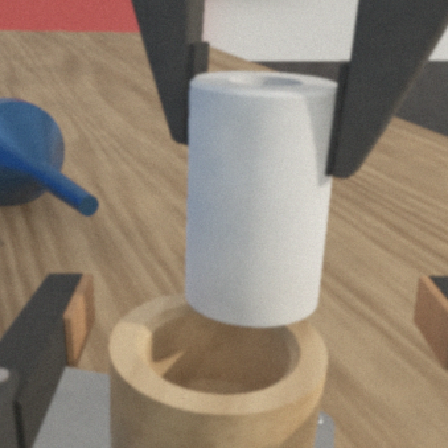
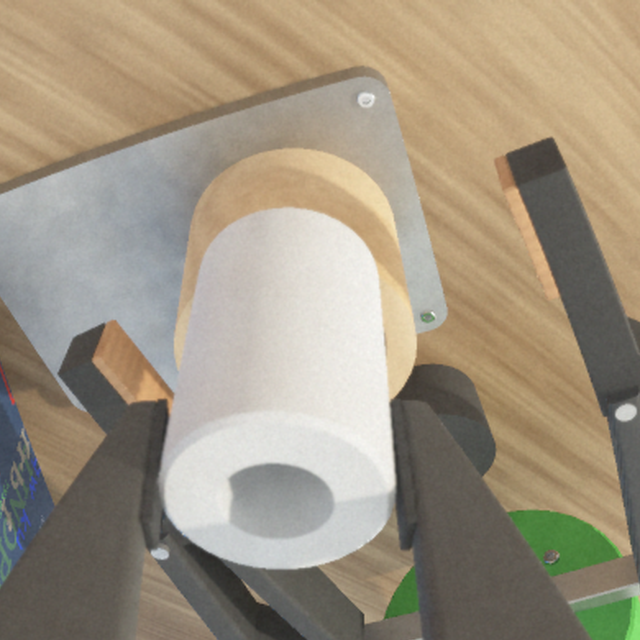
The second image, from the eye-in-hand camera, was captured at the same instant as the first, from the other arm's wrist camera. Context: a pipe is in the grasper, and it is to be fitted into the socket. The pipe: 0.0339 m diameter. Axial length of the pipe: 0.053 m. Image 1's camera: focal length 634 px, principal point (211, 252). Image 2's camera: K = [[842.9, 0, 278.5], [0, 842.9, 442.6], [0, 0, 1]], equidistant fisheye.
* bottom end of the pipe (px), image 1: (250, 294)
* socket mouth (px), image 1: (218, 343)
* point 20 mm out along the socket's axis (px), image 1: (224, 266)
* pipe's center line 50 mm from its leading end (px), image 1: (264, 96)
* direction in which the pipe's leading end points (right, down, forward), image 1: [-0.04, 0.92, 0.38]
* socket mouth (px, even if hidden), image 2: (295, 353)
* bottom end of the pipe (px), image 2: (288, 285)
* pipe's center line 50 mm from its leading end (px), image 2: (277, 484)
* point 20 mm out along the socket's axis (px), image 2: (296, 422)
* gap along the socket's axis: 3.4 mm
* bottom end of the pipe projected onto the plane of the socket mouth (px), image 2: (288, 275)
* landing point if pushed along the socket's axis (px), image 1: (249, 305)
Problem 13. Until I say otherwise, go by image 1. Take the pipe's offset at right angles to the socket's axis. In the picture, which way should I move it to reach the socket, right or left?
left
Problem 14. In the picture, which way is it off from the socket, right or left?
right
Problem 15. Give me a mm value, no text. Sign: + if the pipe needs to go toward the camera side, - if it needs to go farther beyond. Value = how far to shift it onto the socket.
18.8
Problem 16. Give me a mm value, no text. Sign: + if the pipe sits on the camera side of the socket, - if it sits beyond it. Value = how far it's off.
-18.8
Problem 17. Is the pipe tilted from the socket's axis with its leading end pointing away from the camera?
no
